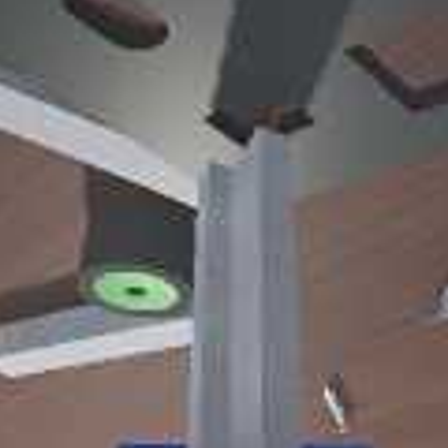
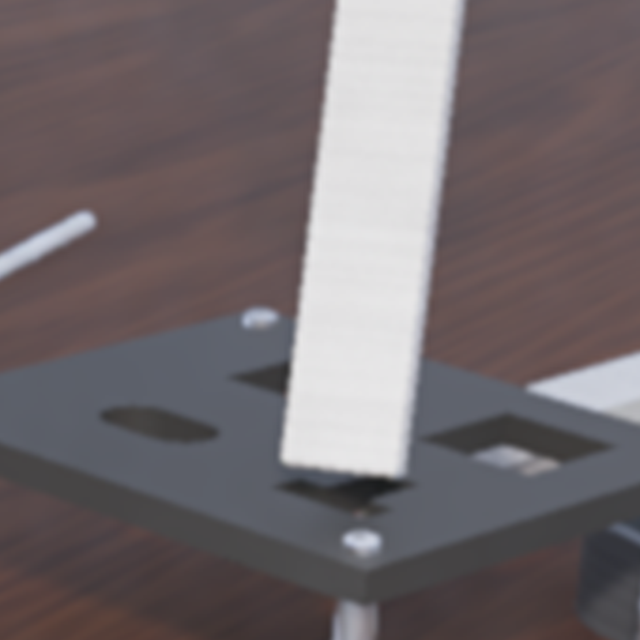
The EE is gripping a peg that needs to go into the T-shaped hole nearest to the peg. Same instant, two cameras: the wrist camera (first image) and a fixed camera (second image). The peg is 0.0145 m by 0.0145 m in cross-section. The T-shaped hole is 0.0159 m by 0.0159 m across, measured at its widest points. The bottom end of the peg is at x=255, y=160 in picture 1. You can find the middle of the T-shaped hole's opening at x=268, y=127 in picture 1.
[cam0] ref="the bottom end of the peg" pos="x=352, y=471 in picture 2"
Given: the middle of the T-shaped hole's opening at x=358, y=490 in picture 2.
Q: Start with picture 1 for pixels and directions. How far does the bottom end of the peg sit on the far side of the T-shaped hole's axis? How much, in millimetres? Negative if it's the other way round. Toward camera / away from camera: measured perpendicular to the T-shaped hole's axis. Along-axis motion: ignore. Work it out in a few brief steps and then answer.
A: Picture 1: tip at x=255, y=160, T-shaped hole at x=268, y=127
Picture 2: tip at x=352, y=471, T-shaped hole at x=358, y=490
Let g be the gap along the axis, d the offset away from picture 1's camera, and s the offset to the right in picture 1
s ≈ -1.4 mm
In picture 1 it looks 6.0 mm out along the axis: 0.82 g + 0.58 d = 6.0
In picture 2 it looks 2.3 mm out along the axis: 0.95 g - 0.31 d + 0.04 s = 2.3
Solving: g = 4.0 mm, d = 4.7 mm
=> +4.7

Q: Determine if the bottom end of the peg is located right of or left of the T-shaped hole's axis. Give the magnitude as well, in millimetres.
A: left, 1.4 mm

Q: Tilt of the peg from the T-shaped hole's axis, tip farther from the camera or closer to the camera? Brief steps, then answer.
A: If it were straight, the peg would be seen about 56° from end-on
It's seen about 39° from end-on
Its back end leans 56 - 39 = 17° closer to the camera, so its tip points farther from the camera
=> farther

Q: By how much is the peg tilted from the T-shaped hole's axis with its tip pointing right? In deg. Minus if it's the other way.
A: -5

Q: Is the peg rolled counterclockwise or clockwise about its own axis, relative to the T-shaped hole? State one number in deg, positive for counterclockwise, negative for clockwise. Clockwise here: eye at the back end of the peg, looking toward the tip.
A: +25

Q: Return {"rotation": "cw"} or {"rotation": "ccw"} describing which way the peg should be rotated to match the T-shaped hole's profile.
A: {"rotation": "cw"}
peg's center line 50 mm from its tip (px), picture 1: x=257, y=390
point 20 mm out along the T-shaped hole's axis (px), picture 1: x=256, y=228
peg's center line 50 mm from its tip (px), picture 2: x=403, y=70
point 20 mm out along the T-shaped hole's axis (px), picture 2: x=370, y=338
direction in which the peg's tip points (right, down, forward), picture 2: [-0.11, 0.99, 0.11]
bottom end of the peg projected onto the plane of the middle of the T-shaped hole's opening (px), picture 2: x=350, y=501
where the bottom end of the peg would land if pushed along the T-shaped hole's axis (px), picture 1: x=257, y=141

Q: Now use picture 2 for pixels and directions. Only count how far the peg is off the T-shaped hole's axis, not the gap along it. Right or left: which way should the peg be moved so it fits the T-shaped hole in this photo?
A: right

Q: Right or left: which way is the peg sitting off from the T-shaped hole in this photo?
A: left

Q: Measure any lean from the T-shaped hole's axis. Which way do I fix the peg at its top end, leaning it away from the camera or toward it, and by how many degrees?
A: Toward the camera, 18°

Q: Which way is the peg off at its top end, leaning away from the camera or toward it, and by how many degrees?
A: Away from the camera, 18°
